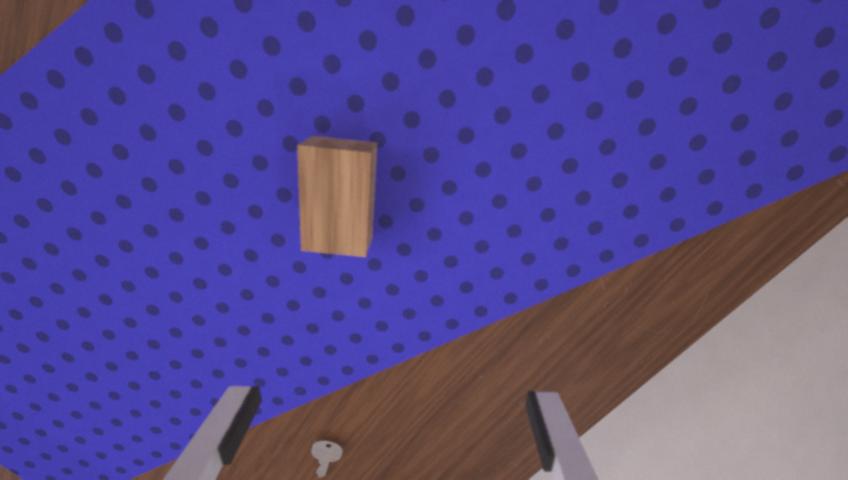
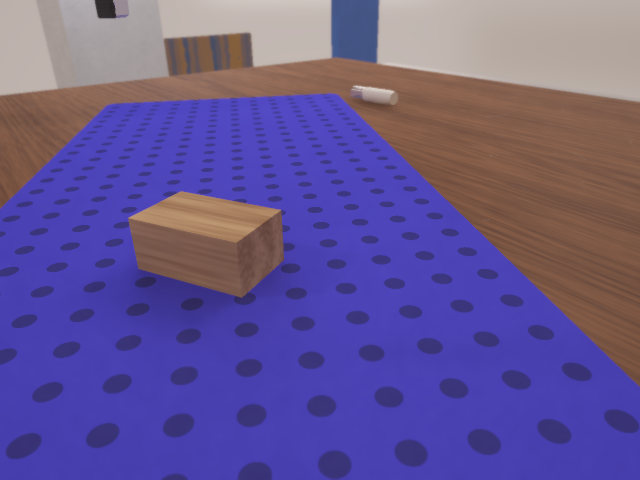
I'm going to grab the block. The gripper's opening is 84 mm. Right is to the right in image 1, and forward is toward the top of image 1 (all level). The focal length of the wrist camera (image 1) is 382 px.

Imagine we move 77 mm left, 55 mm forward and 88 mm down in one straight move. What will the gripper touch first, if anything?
The block

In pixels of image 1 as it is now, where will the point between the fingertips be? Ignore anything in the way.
[241, 158]

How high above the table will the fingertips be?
-1 mm

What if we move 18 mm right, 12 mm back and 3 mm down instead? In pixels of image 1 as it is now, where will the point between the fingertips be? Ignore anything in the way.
[449, 414]

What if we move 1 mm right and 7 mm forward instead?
[397, 379]

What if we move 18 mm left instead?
[336, 394]

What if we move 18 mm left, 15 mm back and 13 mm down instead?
[347, 394]
